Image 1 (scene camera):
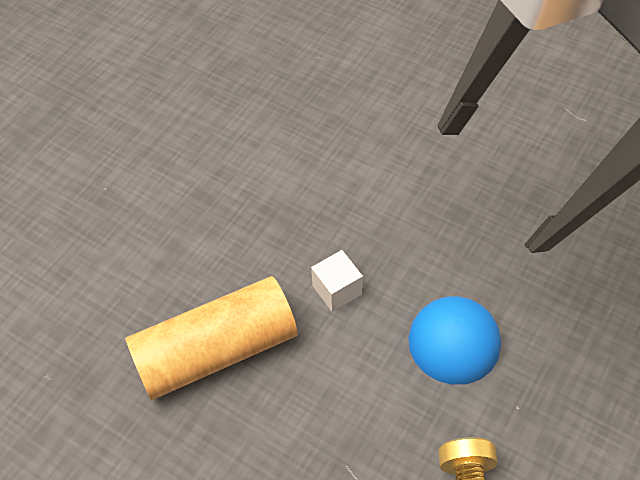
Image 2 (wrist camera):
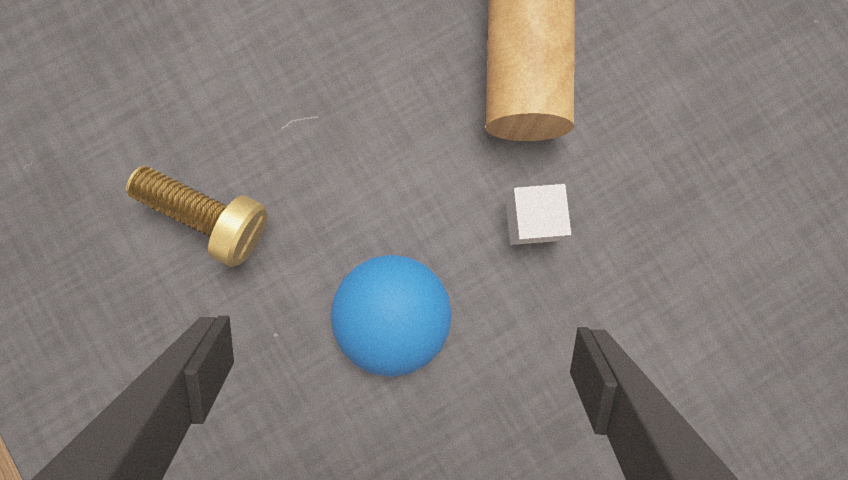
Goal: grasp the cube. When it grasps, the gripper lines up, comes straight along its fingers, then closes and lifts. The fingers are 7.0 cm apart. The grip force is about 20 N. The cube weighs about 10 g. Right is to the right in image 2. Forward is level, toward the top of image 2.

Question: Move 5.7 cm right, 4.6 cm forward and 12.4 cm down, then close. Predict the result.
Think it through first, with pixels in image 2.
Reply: Open fingertips: (455, 217) and (615, 223)
Their height above the table: 2.0 cm
Way in: clear.
The fingers overlap it by 0.6 cm from their tips.
Width at the pads: 2.2 cm
Once gripped, the pads press on it head-on.
Weight: about 10 g
Center of mass: (536, 215)
The pads can hold that.
Answer: It's held firmly, and lifts cleanly.

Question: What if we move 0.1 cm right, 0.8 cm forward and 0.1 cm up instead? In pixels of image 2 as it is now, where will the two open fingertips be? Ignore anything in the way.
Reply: (237, 299) and (576, 310)

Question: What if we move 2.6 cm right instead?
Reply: (359, 338) and (695, 349)
